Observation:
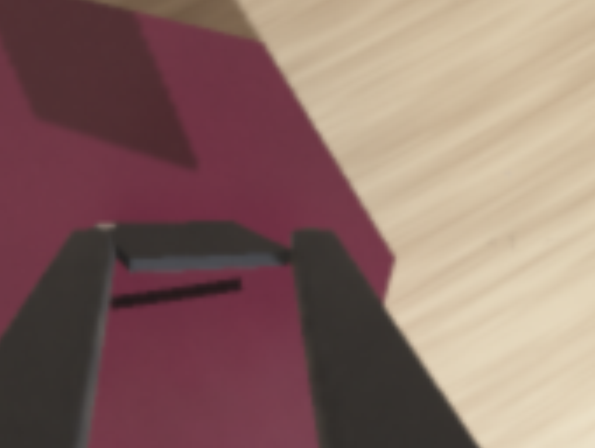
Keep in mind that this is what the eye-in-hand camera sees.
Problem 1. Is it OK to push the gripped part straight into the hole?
Not yet. Swing the gripped part's back end 15 degrees left and 3 degrees toward the top of the picture, pivoting on its leading end. Twist it 9 degrees counterclockwise, as seen from its back end. Shift the gripped part 1.6 mm right and 13.2 mm toward the bottom of the picture. Then slide it straight in.
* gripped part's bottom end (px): (164, 227)
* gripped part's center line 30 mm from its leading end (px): (210, 259)
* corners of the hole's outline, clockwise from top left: (108, 296), (240, 277), (242, 290), (110, 310)
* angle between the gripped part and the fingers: 25 degrees
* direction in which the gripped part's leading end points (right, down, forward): [-0.25, 0.08, 0.96]
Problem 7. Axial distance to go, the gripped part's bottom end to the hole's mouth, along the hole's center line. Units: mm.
Can't tell exactly from nearly end-on: about 0 to 15 mm. A look from the side would help.
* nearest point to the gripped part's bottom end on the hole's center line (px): (174, 303)
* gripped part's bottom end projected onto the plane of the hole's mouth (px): (166, 222)
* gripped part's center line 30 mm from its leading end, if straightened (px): (156, 248)
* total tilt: 15 degrees
